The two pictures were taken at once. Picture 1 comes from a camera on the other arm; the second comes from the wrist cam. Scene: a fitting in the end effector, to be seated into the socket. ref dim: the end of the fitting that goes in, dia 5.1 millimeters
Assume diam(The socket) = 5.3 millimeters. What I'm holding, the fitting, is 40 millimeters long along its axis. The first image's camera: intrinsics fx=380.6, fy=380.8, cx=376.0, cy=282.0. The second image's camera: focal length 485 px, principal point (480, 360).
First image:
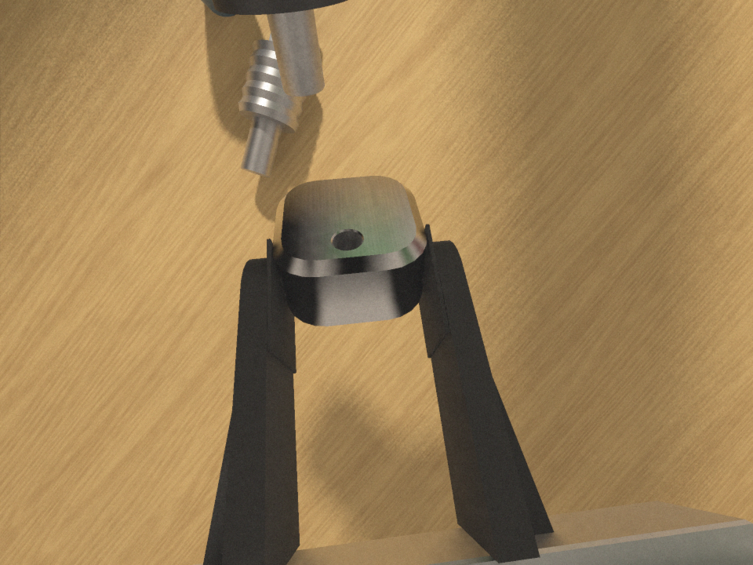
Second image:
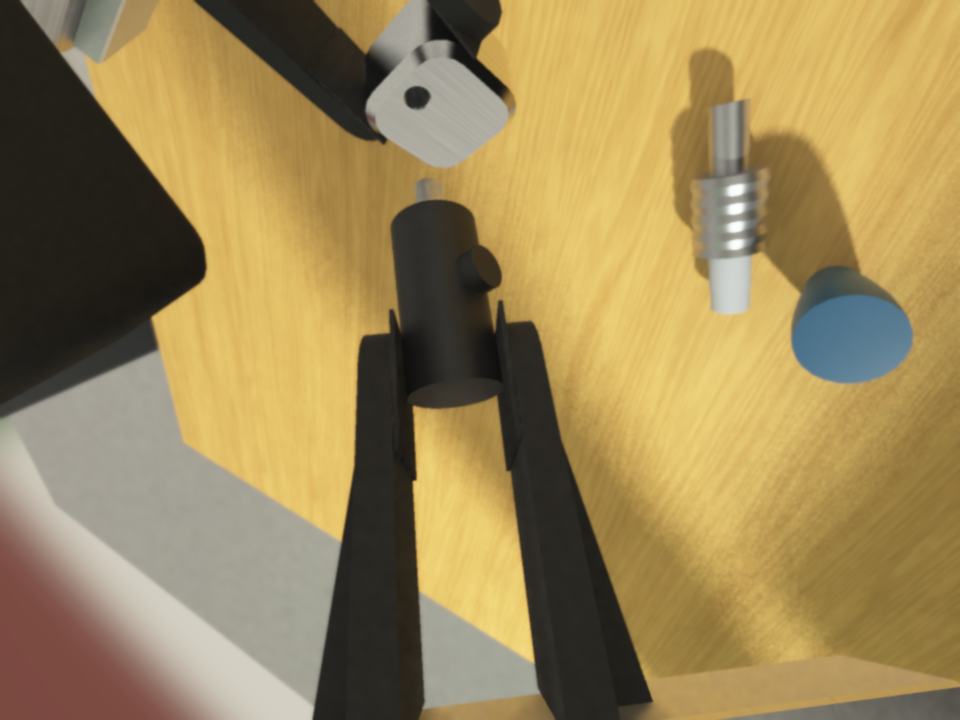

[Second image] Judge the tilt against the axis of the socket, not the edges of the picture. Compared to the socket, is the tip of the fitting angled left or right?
Left.
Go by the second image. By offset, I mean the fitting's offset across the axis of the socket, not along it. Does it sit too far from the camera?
No.
